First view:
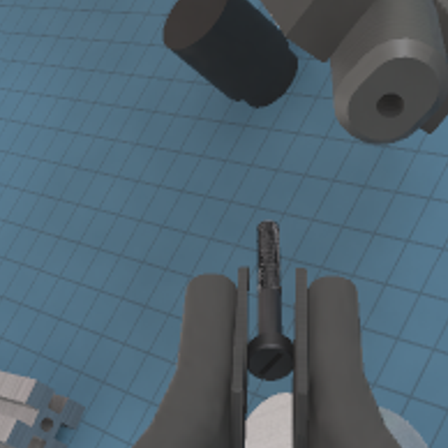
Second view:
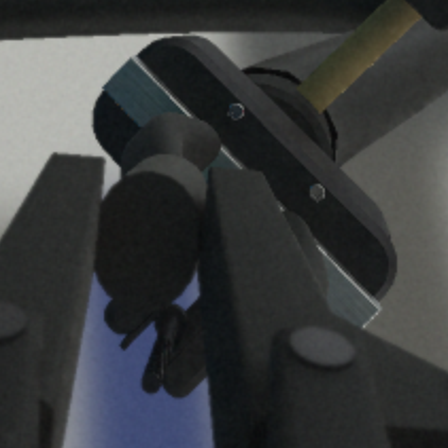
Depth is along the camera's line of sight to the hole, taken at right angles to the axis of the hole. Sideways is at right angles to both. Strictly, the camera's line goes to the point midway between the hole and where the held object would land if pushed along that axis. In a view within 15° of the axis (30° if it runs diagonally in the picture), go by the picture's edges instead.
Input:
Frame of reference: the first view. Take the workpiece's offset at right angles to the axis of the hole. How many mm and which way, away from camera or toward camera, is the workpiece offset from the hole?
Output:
16 mm away from the camera.

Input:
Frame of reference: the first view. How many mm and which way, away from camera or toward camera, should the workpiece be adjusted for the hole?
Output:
16 mm toward the camera.

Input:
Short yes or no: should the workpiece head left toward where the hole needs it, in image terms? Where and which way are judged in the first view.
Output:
No

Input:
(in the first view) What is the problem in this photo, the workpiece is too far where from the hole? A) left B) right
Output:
A

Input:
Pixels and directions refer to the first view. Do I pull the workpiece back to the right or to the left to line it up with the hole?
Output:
right
